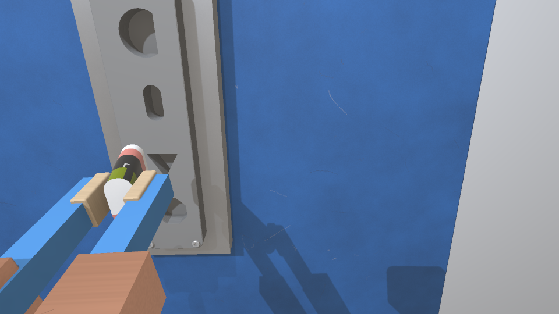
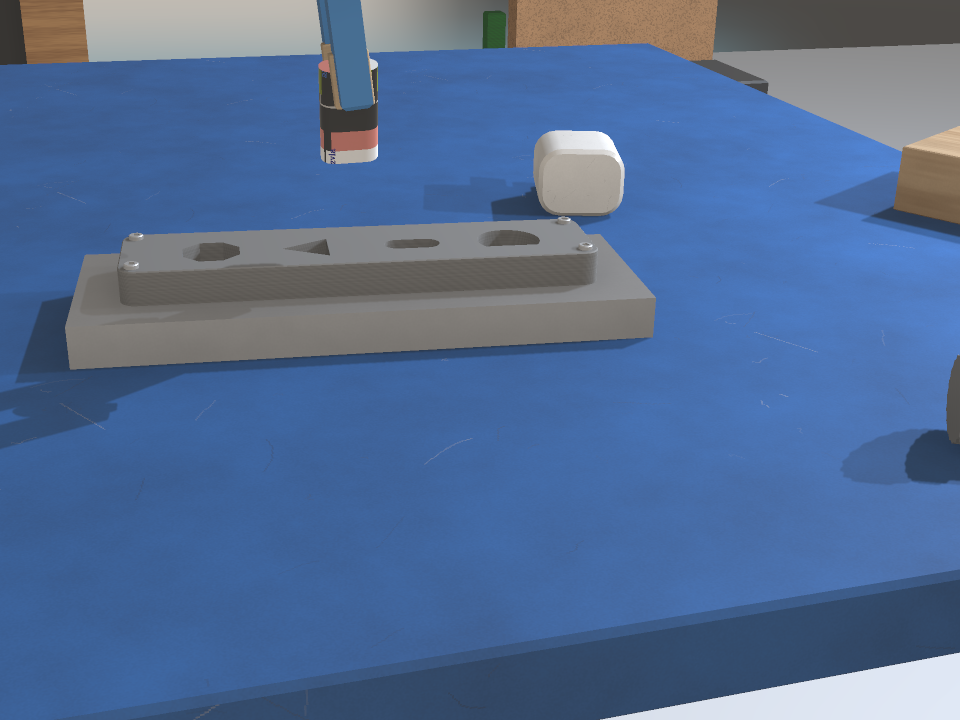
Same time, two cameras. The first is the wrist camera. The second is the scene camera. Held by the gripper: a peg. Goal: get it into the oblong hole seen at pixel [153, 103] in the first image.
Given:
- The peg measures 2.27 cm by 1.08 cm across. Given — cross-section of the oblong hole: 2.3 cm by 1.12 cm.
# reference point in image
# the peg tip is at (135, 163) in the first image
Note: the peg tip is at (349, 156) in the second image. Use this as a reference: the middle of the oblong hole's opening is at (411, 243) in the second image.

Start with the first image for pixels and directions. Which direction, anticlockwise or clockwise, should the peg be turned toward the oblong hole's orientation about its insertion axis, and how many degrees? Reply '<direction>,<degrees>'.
clockwise,3

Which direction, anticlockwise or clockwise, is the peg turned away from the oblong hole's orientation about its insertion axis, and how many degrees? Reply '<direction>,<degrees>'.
anticlockwise,3

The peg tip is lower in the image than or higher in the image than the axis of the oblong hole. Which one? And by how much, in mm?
lower, 25 mm

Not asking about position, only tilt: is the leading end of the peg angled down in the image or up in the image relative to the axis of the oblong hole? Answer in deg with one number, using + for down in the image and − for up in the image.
-1
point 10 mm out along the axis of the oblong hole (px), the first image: (147, 107)
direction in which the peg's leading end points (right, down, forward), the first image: [-0.30, -0.39, 0.87]
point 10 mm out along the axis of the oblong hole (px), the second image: (411, 220)
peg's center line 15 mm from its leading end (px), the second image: (348, 122)
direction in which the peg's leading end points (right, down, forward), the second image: [-0.05, 0.78, 0.63]
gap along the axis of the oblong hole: 38 mm
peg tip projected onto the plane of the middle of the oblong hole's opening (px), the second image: (351, 246)
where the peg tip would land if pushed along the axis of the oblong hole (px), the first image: (160, 140)
